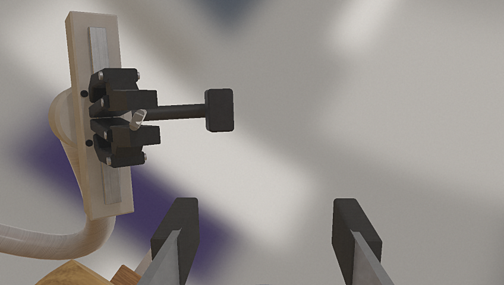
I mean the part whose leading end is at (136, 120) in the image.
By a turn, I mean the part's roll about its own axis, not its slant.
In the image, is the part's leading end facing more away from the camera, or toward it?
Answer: toward

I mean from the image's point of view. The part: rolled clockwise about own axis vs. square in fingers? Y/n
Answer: yes

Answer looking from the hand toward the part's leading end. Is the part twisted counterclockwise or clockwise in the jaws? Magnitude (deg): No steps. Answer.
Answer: counterclockwise, 29 deg

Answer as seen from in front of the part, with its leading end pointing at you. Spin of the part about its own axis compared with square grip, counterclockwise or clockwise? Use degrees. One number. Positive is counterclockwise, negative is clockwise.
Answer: -29
